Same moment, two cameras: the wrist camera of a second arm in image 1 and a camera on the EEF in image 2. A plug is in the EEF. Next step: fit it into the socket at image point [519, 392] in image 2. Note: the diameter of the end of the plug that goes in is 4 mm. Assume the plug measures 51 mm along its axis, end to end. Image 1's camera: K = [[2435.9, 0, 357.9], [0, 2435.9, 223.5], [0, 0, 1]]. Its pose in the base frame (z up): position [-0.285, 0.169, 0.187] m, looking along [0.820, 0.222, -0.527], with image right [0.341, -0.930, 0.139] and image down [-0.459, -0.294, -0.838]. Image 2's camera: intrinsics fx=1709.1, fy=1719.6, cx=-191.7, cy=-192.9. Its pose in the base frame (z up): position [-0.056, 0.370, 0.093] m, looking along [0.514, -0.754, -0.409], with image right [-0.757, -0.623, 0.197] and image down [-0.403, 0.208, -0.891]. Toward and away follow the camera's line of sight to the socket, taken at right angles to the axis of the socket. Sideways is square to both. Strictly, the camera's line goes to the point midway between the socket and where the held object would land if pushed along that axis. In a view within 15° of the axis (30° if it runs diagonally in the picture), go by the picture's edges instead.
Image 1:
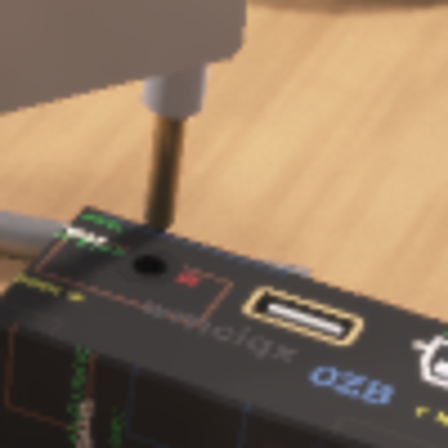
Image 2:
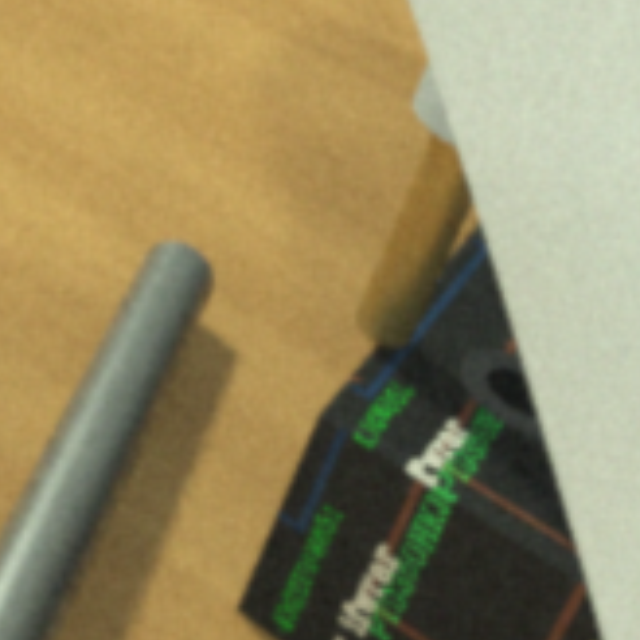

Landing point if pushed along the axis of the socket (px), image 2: (379, 335)
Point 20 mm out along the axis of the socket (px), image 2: (634, 155)
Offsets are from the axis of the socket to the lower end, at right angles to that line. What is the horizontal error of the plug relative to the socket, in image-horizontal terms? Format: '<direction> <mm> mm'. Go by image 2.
left 9.5 mm
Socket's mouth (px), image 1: (149, 266)
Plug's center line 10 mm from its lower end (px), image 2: (429, 220)
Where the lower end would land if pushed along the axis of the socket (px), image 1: (158, 225)
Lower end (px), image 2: (380, 333)
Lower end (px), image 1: (158, 224)
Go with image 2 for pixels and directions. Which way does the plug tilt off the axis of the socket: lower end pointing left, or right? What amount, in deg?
0°
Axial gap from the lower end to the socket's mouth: 0.2 mm
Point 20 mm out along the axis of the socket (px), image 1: (165, 127)
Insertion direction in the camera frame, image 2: [-0.20, 0.89, 0.41]
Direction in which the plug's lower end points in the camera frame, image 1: [-0.14, 0.84, 0.53]
